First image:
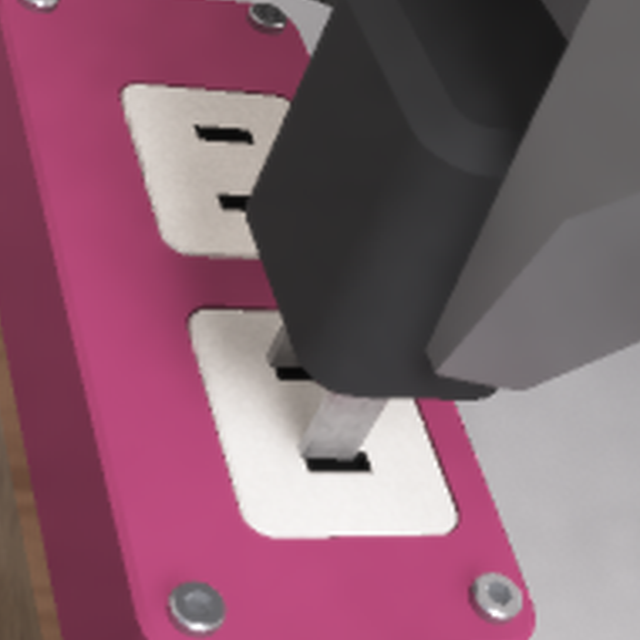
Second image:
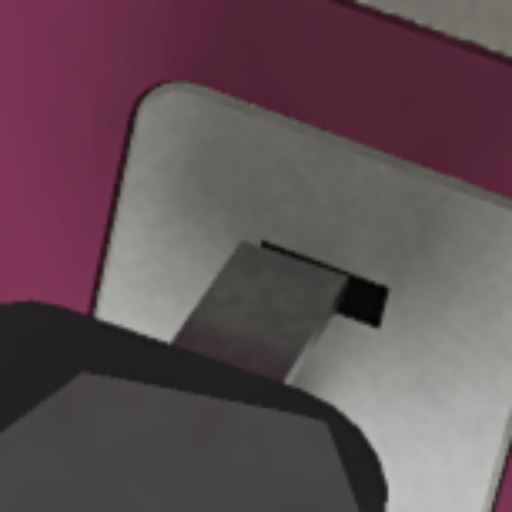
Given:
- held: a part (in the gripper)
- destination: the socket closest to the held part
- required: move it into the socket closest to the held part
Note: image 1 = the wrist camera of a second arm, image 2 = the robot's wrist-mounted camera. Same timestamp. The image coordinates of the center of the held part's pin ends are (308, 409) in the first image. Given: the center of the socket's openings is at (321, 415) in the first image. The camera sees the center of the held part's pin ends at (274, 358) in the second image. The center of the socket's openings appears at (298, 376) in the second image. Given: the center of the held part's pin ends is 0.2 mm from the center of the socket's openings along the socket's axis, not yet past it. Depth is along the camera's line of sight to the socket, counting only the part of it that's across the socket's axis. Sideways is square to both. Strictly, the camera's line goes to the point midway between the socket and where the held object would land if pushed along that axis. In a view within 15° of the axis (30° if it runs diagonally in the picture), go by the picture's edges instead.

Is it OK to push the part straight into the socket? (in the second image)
Not yet. Move the part 1.7 mm right. Then push it straight in.
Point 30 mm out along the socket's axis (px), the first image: (426, 217)
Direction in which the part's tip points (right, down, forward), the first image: [-0.26, 0.63, 0.74]
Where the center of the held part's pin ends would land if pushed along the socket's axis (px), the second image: (275, 356)
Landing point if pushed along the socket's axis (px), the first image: (307, 410)
